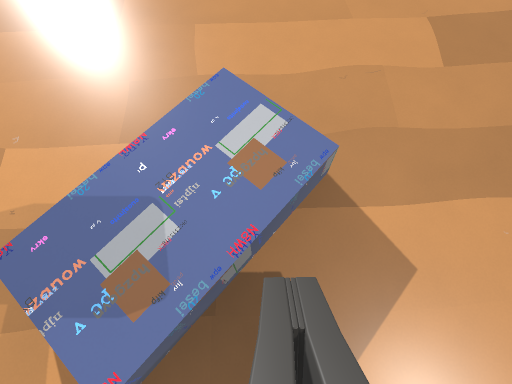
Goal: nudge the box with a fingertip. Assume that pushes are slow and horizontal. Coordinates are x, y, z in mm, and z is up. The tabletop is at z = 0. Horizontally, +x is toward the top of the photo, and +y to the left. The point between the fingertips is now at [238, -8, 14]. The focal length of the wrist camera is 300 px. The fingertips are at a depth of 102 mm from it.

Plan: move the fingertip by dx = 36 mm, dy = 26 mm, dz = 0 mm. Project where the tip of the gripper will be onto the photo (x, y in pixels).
[217, 204]

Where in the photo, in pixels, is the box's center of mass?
[183, 209]

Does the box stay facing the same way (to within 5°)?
No.

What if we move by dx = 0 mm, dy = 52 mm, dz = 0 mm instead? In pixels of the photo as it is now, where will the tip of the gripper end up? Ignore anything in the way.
[135, 304]
